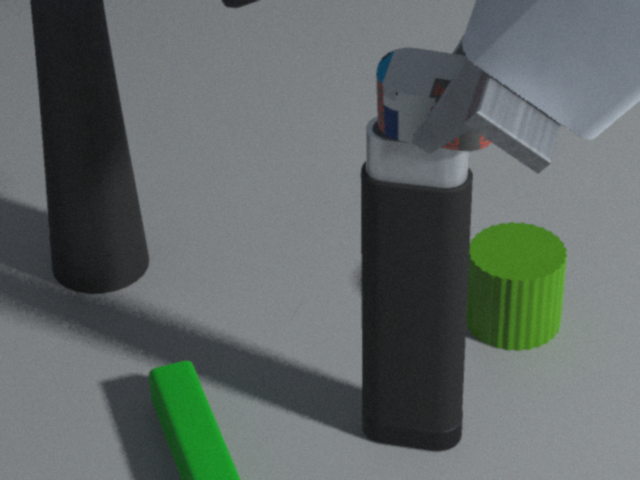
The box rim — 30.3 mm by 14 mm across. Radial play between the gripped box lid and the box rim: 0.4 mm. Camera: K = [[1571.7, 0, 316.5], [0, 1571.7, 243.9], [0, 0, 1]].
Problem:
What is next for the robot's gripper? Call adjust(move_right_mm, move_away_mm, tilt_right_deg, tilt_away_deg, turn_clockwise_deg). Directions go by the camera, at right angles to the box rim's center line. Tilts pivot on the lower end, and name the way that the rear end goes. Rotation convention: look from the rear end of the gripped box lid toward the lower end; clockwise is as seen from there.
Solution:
adjust(-5.9, 1.7, 1, 13, -3)

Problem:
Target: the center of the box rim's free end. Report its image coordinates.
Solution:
[417, 130]

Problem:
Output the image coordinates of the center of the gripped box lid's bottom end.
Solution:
[437, 123]

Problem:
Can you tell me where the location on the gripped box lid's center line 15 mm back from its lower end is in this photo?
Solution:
[438, 86]

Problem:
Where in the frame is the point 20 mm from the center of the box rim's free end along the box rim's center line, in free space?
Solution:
[418, 71]

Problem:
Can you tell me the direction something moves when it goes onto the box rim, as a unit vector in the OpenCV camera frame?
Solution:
[0.02, 0.80, 0.59]

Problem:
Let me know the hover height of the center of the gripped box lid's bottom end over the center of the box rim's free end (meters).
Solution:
0.003 m

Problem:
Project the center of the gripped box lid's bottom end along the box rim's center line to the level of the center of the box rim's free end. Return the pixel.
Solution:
[437, 134]

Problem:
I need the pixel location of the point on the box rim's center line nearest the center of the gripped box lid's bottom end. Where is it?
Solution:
[417, 120]

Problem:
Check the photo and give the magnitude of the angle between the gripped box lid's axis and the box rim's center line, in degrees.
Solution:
13°

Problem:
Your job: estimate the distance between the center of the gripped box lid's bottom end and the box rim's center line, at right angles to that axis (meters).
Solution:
0.006 m
